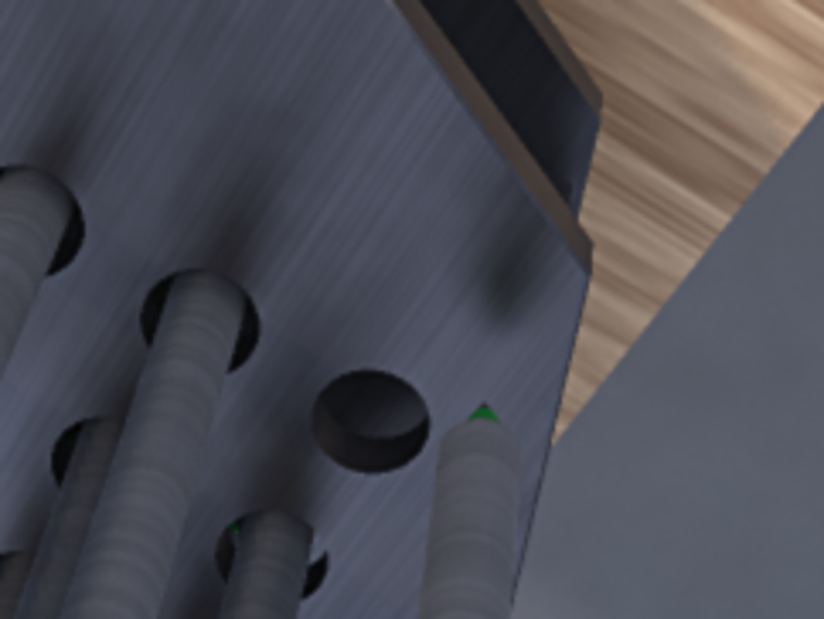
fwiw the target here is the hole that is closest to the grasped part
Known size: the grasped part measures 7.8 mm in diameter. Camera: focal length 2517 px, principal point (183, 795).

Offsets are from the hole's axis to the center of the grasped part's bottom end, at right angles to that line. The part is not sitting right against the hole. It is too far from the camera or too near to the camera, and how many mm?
Too near to the camera, by 8.1 mm.

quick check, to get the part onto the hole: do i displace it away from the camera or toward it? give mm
away from the camera, 8.1 mm

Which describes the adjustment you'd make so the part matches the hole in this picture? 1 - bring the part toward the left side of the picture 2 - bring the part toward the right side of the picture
1

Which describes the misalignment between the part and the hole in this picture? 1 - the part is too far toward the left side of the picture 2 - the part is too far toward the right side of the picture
2

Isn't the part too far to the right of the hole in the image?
Yes
